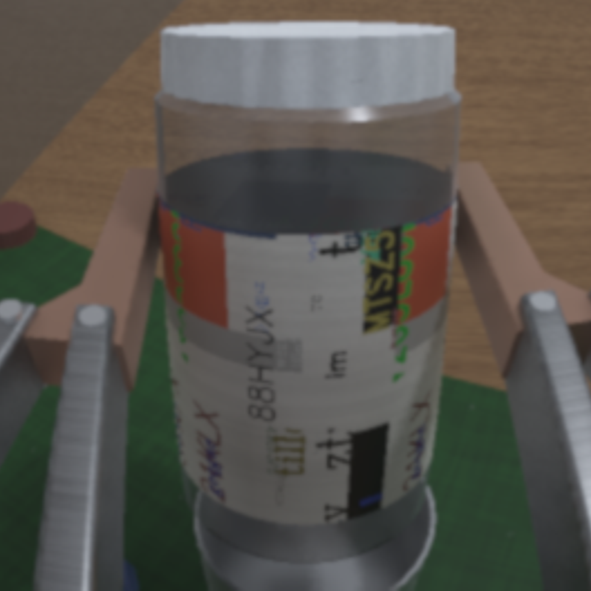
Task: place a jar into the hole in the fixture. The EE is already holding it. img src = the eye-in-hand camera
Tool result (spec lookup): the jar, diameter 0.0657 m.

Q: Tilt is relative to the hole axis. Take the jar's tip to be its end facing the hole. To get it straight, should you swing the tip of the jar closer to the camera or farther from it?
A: farther
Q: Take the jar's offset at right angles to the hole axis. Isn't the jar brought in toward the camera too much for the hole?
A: Yes
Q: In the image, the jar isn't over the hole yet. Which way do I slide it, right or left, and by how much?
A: Right, 3.3 mm
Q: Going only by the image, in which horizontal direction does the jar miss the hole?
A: Leftward
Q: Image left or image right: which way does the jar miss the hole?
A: Image left
